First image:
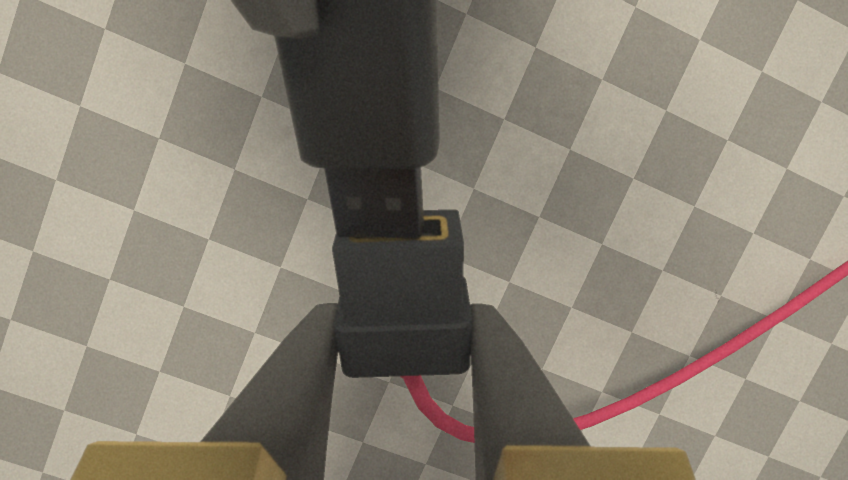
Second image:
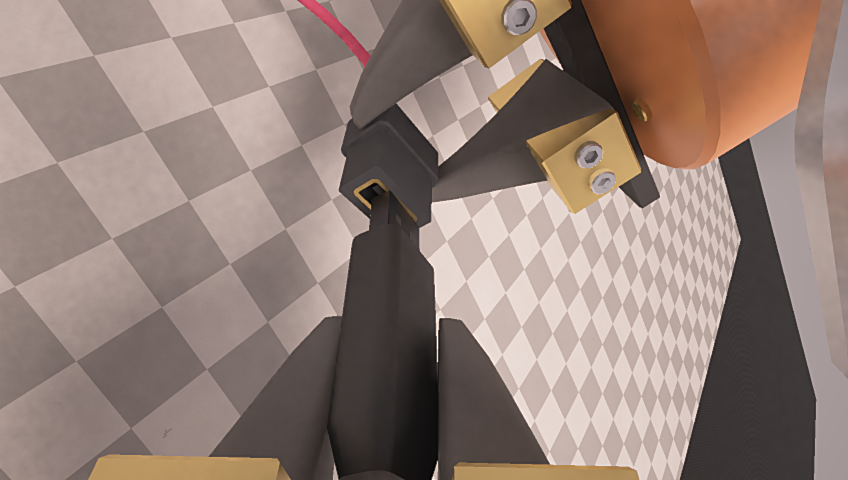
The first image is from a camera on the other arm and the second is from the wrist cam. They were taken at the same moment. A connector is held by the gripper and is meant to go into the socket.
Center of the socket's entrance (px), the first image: [398, 228]
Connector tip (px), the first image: [381, 230]
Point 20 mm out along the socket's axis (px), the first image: [389, 88]
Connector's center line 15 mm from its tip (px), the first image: [369, 130]
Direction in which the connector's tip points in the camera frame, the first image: [0.04, 0.83, 0.56]
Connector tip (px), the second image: [396, 213]
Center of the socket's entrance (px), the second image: [386, 205]
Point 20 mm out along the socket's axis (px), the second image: [377, 282]
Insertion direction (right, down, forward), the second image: [0.02, -0.71, 0.70]
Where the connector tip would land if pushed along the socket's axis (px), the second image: [396, 212]
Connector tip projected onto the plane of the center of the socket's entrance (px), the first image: [381, 231]
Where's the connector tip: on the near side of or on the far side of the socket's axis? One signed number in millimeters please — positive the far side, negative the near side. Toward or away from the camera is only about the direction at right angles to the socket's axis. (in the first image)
-0.4
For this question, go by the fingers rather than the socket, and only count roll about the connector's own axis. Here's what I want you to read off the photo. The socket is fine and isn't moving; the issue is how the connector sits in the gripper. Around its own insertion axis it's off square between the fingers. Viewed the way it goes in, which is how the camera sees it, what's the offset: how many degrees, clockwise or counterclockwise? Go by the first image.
29.4 degrees counterclockwise
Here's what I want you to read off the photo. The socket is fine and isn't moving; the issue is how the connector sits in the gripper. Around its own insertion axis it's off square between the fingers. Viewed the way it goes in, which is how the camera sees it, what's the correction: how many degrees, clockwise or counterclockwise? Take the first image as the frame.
29.4 degrees clockwise
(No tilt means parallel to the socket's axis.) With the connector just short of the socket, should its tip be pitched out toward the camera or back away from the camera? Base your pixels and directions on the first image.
Out toward the camera
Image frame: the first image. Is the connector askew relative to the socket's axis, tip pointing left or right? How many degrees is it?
1.2 degrees right
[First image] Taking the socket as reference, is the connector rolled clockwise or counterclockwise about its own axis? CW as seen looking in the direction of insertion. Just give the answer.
Clockwise
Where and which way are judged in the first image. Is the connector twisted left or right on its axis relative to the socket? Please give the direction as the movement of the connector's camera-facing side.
Left
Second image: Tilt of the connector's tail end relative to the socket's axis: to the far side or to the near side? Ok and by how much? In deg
0.5 degrees to the near side
